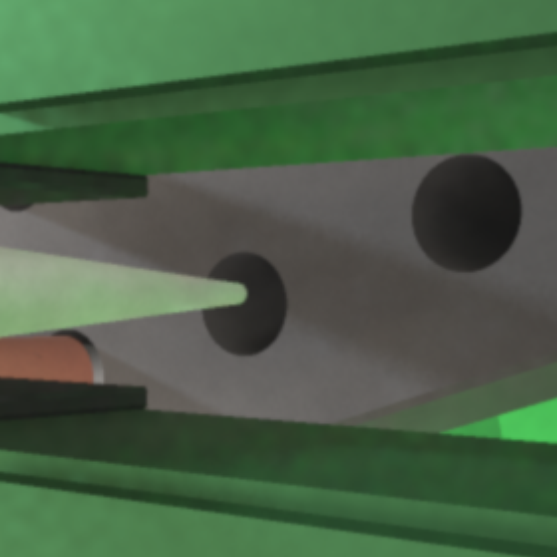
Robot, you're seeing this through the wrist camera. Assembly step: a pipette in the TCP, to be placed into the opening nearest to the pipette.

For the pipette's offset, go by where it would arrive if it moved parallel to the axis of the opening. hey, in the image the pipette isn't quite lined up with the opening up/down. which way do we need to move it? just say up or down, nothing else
up
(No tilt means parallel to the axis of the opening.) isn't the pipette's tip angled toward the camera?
no
